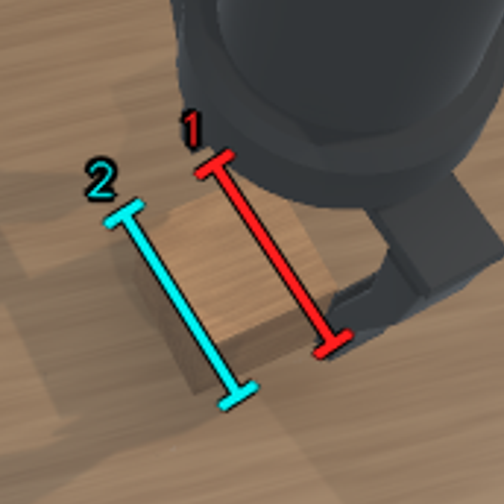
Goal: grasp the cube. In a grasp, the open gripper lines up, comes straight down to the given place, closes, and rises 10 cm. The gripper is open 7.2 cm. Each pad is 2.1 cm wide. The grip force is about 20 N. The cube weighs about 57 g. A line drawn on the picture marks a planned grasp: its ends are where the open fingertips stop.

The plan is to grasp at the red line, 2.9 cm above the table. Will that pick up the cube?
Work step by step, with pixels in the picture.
Open fingertips: (214, 164) and (333, 344)
Way in: clear.
The fingers overlap it by 1.7 cm from their tips.
Width at the pads: 4.5 cm
Once gripped, the pads press on it head-on.
Weight: about 57 g
Center of mass: (231, 283), 1.7 cm horizontally from the middle of where it's gripped
The pads can hold that.
Answer: Yes.
